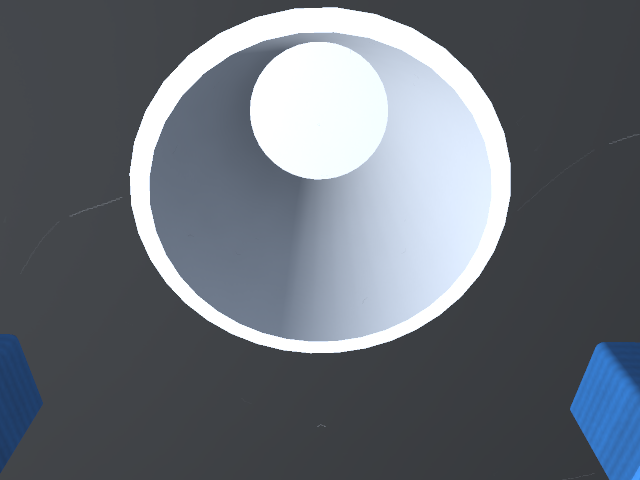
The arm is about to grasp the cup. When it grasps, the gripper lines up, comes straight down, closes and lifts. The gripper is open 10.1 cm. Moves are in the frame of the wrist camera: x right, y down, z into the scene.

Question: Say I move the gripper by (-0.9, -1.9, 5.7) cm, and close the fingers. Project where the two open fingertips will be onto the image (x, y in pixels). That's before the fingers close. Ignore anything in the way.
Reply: (115, 255) and (450, 260)

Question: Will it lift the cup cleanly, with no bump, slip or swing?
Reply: No
